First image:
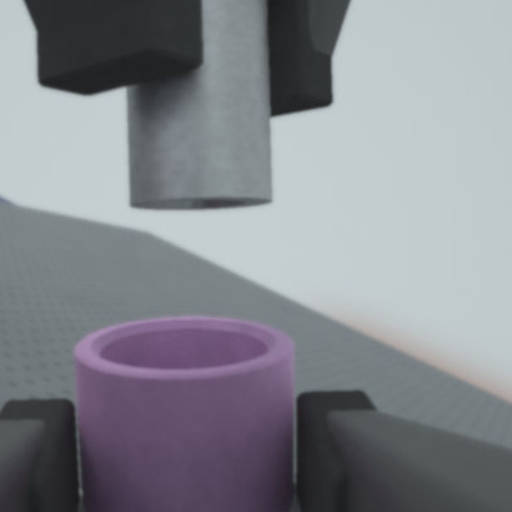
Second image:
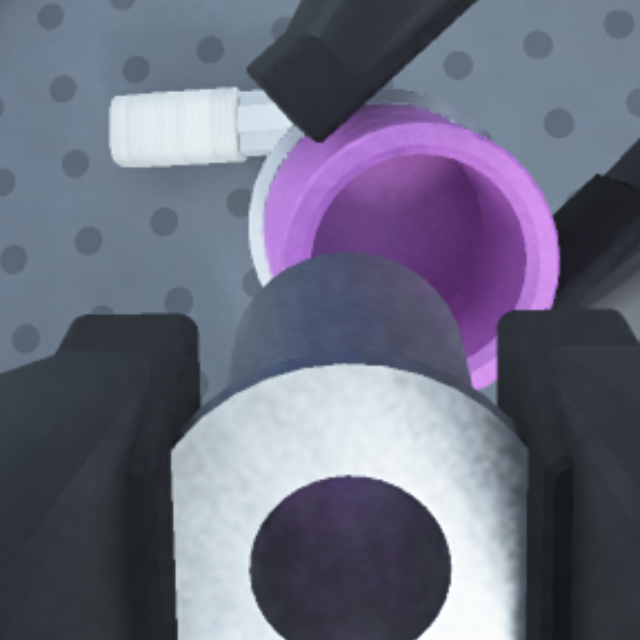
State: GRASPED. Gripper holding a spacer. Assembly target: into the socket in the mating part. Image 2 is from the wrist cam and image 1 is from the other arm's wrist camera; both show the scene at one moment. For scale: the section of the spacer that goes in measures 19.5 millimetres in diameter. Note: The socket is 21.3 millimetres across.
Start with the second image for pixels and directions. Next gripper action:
Swing the spacer's rear end 8° to the right and 7° toward the top of the picture, pivoting on its tip. Shift the spacer 9 mm to the right and 5 mm toward the top of the picture. Then guide it straight in.
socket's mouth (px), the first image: (183, 341)
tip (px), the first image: (201, 204)
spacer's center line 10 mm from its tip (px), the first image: (198, 131)
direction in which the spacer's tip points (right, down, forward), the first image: [0.03, 1.00, -0.01]
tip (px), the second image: (347, 364)
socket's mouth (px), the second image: (421, 265)
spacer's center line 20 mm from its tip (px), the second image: (349, 480)
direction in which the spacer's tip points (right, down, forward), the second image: [0.01, -0.17, 0.99]
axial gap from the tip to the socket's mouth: 16 mm
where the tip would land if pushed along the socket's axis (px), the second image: (324, 315)
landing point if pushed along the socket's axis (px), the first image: (203, 321)
